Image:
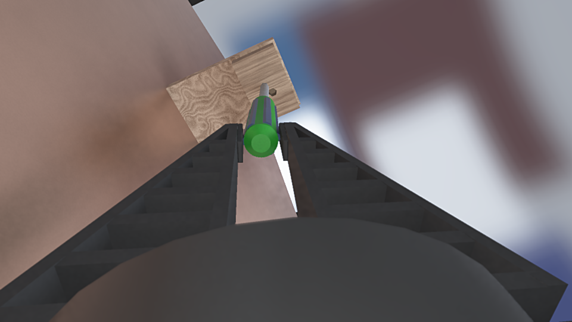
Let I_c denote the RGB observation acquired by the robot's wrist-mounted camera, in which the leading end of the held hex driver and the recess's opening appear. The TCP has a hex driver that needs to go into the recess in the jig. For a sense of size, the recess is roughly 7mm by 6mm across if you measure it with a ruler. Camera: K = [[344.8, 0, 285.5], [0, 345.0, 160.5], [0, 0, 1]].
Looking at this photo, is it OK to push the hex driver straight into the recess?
No. Swing the hex driver's back end 3° to the right and 6° toward the bottom of the picture, pivoting on its tip. Turn it 24° anticlockwise, as seen from its back end. Move the hex driver 6 mm to the right and 5 mm toward the bottom of the picture. Then slide it straight in.

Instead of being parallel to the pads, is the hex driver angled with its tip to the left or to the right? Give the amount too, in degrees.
right, 3°

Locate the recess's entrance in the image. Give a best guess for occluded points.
(272, 92)

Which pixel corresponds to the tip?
(264, 86)

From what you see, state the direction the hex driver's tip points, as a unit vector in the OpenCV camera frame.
[-0.05, -0.34, 0.94]

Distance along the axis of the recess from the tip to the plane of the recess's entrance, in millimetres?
Unclear at this size: roughly 0 to 7 mm. A closer look would settle it.

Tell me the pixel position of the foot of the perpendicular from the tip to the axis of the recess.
(272, 92)

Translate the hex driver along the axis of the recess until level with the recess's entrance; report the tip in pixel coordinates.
(264, 85)
